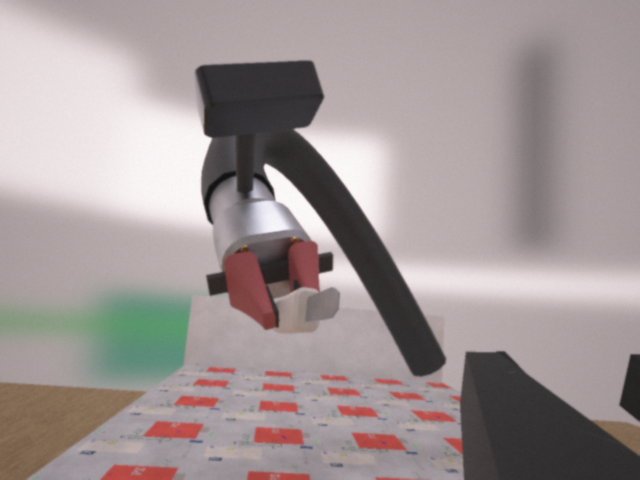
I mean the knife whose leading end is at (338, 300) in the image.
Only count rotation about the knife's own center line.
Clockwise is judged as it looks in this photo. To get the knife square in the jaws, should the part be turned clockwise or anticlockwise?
anticlockwise
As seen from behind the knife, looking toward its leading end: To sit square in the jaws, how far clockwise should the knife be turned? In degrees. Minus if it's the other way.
19
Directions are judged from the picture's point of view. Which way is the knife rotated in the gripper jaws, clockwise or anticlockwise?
clockwise
